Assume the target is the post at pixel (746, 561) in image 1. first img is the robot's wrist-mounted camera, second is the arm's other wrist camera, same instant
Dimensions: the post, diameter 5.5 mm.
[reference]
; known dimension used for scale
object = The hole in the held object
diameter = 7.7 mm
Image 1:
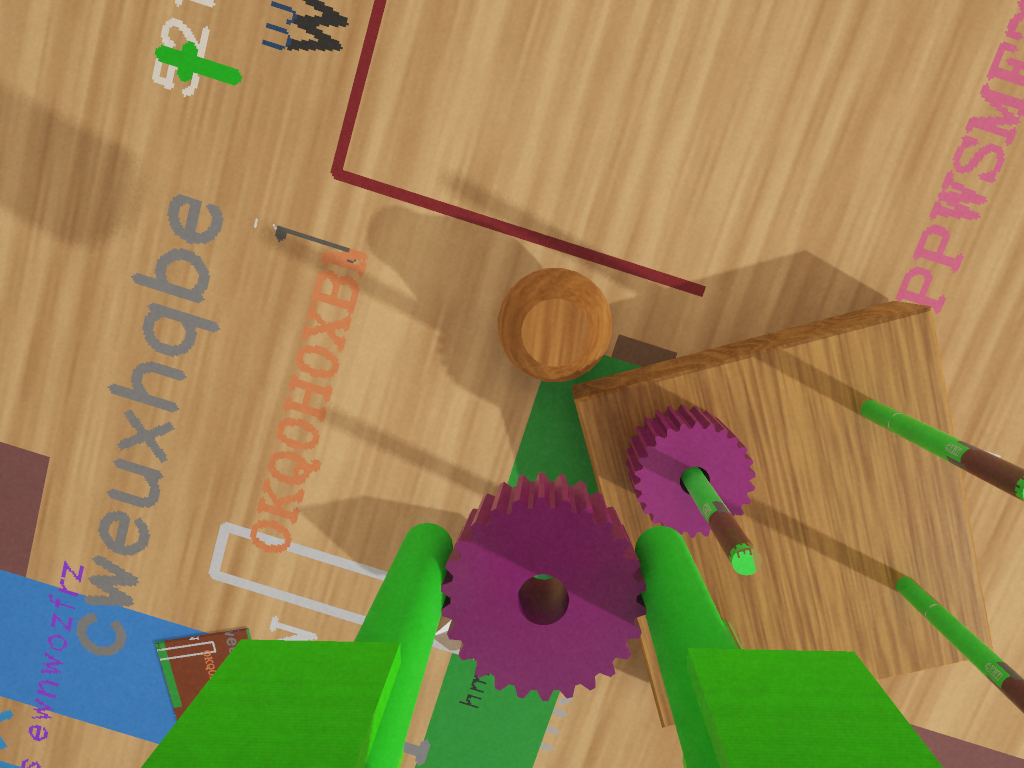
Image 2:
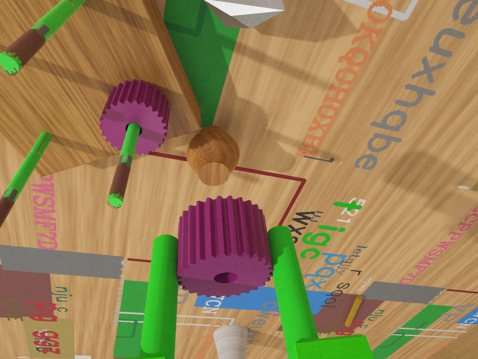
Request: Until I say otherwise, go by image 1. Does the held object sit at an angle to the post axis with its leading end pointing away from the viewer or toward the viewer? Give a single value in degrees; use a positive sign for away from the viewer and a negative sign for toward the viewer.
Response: 7
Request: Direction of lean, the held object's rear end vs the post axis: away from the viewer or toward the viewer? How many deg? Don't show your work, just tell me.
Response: 7° toward
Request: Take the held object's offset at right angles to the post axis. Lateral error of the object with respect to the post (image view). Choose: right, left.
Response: Left
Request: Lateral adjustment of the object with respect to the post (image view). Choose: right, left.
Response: Right
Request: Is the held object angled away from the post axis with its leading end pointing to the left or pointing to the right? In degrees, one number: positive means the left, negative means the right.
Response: 2
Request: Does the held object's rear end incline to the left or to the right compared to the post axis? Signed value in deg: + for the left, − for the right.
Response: -2
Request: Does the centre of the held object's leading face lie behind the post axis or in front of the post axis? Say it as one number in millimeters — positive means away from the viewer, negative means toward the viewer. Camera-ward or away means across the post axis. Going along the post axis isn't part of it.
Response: -16.5
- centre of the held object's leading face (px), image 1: [543, 558]
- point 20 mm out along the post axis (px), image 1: [780, 613]
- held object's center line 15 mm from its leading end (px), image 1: [543, 586]
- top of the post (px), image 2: [114, 203]
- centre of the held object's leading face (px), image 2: [222, 222]
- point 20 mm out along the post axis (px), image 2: [102, 247]
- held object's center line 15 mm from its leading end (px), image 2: [224, 260]
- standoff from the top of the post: 9.4 mm
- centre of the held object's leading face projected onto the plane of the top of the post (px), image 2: [220, 203]
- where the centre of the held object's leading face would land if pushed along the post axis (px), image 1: [543, 537]
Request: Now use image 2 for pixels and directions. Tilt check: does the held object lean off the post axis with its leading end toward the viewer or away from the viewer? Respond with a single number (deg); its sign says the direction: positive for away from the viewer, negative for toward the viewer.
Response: -7
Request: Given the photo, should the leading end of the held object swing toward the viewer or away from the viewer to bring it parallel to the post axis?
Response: away
